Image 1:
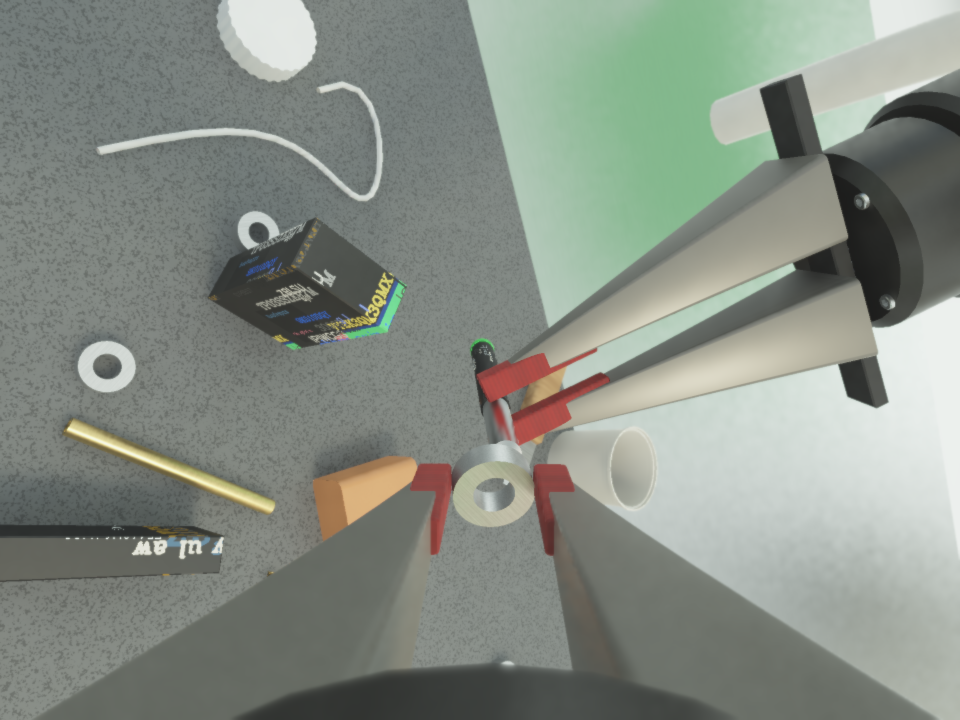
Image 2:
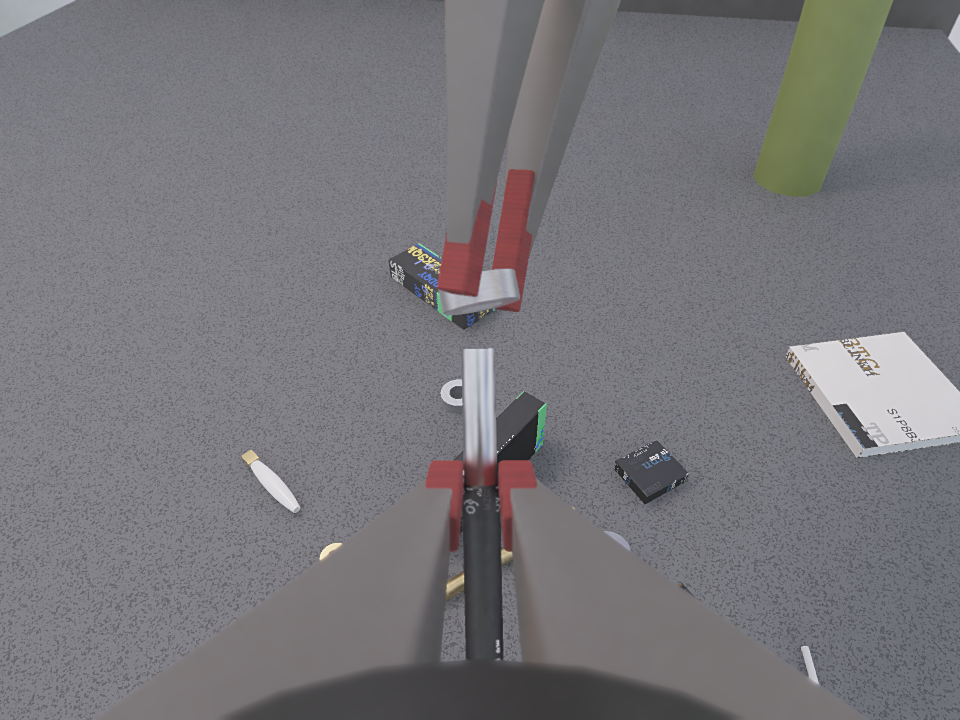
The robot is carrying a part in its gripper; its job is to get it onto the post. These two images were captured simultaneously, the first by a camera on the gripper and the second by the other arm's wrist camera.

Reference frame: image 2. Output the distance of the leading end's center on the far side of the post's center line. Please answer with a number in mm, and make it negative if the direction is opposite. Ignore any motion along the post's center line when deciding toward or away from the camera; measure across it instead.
5.1

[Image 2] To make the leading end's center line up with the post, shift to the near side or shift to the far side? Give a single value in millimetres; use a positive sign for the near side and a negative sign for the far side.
5.1

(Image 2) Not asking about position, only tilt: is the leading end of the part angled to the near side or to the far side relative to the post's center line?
Near side

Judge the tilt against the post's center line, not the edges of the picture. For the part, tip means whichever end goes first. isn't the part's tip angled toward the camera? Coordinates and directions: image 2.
yes
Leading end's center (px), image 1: (490, 476)
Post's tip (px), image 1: (506, 454)
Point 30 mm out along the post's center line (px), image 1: (518, 508)
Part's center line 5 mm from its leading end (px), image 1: (493, 488)
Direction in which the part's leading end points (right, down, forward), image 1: [-0.10, -0.46, 0.88]
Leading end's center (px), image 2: (481, 307)
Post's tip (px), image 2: (477, 349)
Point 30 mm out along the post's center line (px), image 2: (475, 233)
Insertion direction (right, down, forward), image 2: [0.02, 1.00, 0.02]
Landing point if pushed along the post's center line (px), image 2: (482, 348)
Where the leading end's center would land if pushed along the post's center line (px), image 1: (487, 458)
